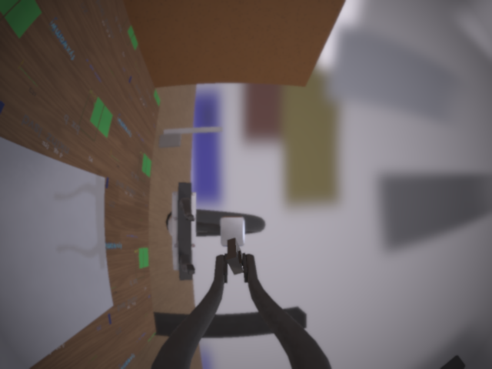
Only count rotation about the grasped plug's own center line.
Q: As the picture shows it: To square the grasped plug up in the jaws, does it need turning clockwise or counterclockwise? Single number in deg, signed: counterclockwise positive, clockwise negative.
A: -19
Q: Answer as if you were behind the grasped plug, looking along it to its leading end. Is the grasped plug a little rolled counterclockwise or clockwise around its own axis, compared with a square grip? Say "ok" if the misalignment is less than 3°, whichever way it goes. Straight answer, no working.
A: counterclockwise
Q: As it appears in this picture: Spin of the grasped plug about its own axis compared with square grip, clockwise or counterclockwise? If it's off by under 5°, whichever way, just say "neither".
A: counterclockwise
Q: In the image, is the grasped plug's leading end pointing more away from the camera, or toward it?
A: away
